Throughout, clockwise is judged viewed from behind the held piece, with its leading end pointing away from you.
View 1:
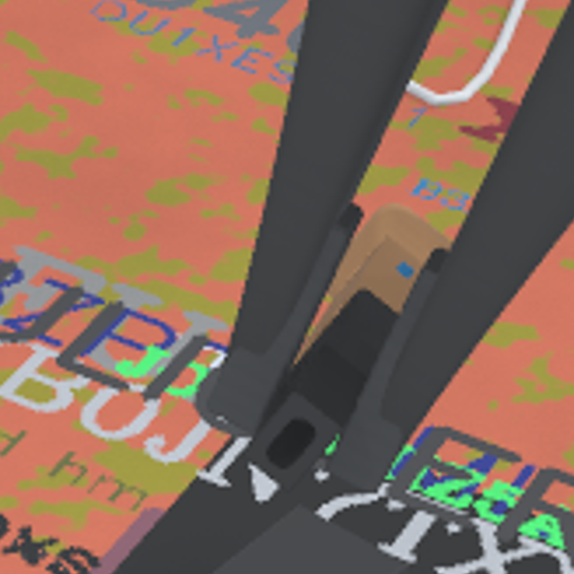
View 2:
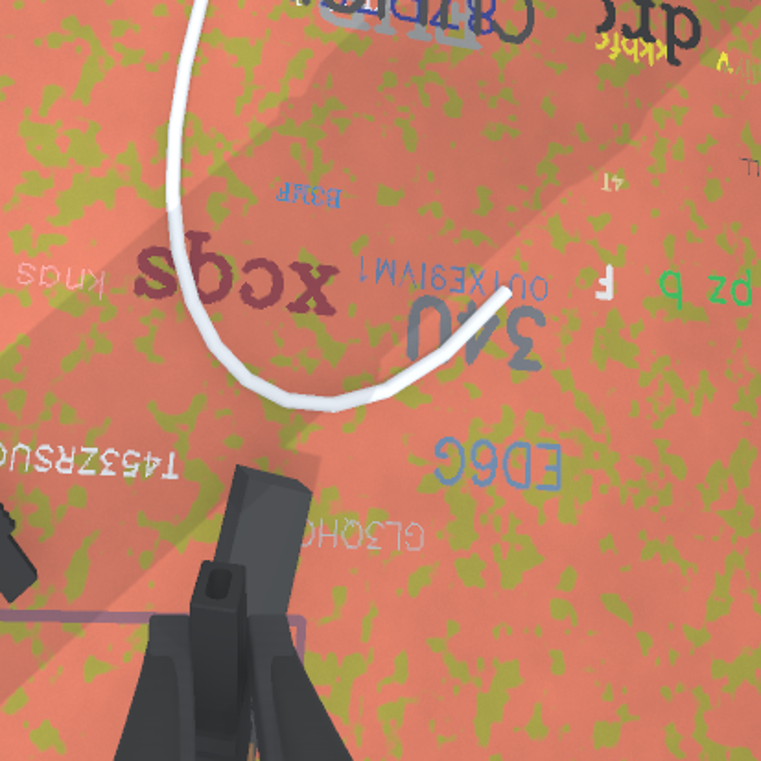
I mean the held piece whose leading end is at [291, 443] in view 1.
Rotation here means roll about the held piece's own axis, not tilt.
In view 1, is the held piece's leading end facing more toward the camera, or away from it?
Toward
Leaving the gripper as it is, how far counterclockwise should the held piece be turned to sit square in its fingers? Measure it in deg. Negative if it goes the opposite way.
-13
